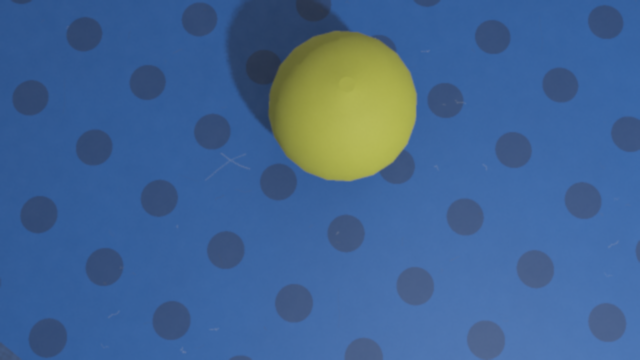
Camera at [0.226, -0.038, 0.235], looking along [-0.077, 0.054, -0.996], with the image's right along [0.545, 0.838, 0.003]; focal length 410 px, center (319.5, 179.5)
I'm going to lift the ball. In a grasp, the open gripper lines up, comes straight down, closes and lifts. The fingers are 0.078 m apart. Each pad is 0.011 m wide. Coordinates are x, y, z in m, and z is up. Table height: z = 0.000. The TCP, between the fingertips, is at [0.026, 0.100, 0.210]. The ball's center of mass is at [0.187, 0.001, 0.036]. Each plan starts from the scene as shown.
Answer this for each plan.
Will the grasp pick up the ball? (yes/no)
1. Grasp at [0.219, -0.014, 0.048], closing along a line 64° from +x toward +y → no
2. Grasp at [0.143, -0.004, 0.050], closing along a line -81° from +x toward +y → no
